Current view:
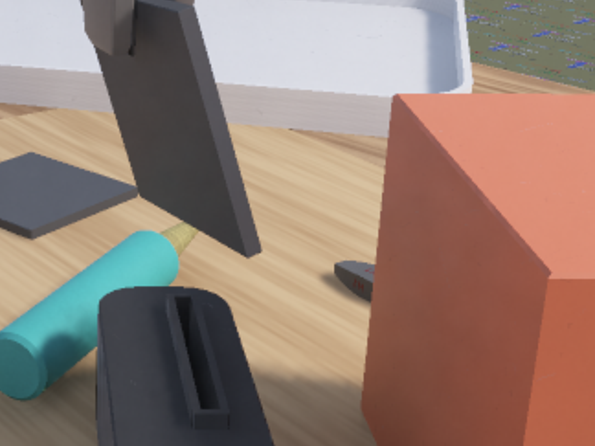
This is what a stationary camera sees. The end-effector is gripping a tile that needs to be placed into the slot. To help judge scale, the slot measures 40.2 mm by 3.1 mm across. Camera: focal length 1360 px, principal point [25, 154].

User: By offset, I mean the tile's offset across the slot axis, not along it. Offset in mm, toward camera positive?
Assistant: -8.3 mm
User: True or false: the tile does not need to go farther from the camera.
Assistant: True
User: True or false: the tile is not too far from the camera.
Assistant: False
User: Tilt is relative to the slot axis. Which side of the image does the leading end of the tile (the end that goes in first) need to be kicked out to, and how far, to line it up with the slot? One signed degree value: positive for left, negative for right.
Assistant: 17.5°
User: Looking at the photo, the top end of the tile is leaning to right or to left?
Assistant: left
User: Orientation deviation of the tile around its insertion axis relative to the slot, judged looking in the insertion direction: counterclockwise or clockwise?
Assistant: counterclockwise
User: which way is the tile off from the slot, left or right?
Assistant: left
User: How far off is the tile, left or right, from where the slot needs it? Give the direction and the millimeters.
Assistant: 0.9 mm left
